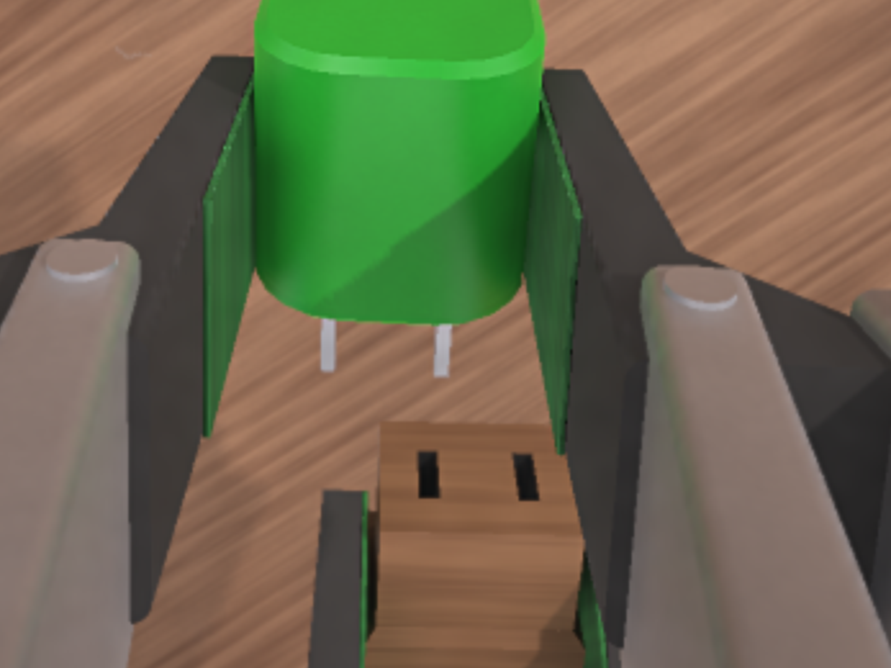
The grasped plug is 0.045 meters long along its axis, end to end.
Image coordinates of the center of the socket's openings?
(477, 475)

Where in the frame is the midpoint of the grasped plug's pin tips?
(384, 355)

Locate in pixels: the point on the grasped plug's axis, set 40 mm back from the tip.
(398, 43)

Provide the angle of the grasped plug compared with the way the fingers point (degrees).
81 deg

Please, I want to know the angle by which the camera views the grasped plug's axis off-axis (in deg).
48 deg

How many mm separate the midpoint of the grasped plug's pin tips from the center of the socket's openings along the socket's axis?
27 mm

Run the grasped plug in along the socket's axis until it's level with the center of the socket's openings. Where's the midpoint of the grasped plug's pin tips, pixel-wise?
(377, 533)

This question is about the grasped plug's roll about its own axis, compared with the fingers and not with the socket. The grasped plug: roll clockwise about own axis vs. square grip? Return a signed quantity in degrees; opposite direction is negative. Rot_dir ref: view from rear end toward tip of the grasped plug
0

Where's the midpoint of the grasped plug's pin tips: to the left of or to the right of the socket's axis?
Left

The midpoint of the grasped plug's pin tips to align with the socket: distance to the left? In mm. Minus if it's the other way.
-12

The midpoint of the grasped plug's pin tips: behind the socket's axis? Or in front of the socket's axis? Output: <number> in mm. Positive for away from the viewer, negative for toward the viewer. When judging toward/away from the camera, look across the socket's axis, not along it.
-10

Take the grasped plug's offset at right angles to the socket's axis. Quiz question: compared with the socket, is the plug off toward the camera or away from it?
Toward it

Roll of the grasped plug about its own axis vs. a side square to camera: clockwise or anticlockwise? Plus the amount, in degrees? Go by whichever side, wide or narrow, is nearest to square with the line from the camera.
0 deg

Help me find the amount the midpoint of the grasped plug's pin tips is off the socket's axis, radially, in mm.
16 mm

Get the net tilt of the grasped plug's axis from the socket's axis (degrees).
0 deg
